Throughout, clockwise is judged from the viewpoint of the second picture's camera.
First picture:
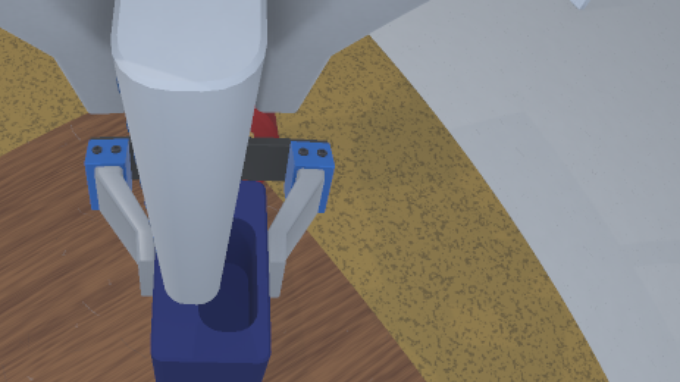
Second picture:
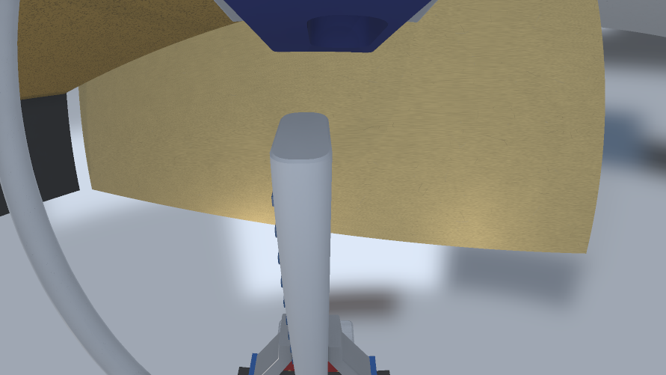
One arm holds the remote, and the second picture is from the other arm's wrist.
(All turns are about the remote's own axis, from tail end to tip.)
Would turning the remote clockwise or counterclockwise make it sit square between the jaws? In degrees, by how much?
clockwise, 2 deg

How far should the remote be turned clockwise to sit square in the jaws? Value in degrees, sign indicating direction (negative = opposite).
+2
